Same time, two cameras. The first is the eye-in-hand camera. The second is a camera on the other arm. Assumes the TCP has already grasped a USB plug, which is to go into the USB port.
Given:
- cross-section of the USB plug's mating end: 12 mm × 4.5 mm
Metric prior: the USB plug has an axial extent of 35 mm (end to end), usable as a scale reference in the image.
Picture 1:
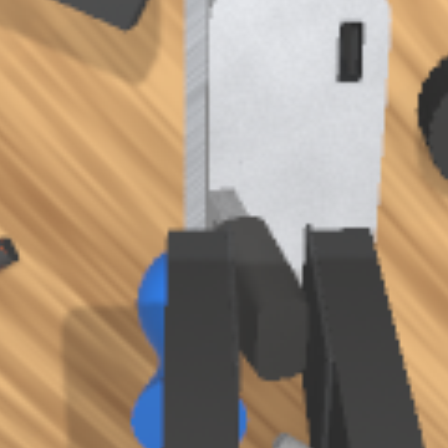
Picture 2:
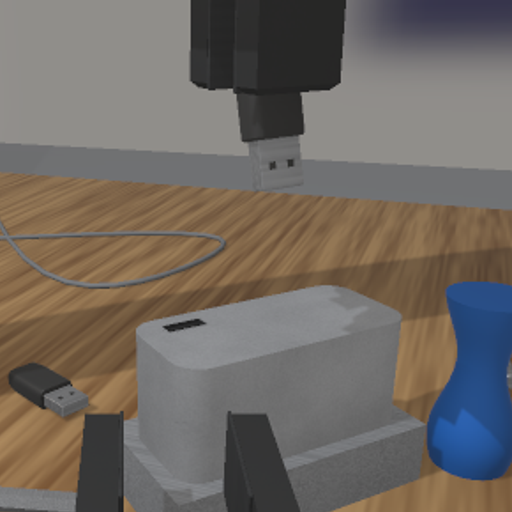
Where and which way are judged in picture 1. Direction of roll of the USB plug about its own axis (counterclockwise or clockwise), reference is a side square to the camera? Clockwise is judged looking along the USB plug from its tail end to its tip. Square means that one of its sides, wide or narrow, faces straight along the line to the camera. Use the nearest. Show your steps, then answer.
Across its tip, its midline runs from (206,222) to (233,219)
Square to the camera, that would run from (207,227) to (232,214)
So it's rolled about 24° clockwise
Answer: clockwise
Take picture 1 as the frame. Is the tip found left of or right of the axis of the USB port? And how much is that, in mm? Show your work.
Tip at (220,221), USB port at (350,52)
Gap along the axis ≈ 43.5 mm
Pushed straight in, it lands at (214,107)
Its miss has a component of 143.2 px left
Scale that way ≈ 5.18 px/mm
Offset = 143.2 / 5.18 = 27.6 mm
Answer: 27.6 mm left
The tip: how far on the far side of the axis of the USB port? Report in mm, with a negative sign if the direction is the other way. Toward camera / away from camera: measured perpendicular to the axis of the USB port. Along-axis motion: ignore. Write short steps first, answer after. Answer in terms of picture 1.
Picture 1: tip at (220,221), USB port at (350,52)
Picture 2: tip at (278,188), USB port at (184,325)
Let g be the gap along the axis, d the offset away from picture 1's camera, and s the offset to the right in picture 1
s ≈ -27.6 mm
In picture 1 it looks 19.9 mm out along the axis: 0.4 g + 0.91 d + 0.13 s = 19.9
In picture 2 it looks 33.3 mm out along the axis: 0.92 g + 0.26 d + 0.3 s = 33.3
Solving: g = 43.3 mm, d = 6.8 mm
Answer: 6.8
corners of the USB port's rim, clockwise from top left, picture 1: (339,22), (364,22), (360,81), (336,81)
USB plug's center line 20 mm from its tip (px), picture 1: (253,284)
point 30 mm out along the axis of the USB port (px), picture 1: (371,120)
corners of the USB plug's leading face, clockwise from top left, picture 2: (252,192), (293,185), (304,184), (263,191)
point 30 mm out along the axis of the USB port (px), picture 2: (184,224)
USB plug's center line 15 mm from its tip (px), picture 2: (272,126)
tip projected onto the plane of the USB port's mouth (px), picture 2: (271,351)
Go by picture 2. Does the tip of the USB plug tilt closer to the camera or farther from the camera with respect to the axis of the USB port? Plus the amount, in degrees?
10° closer
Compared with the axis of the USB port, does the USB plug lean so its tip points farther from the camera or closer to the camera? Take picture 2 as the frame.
closer
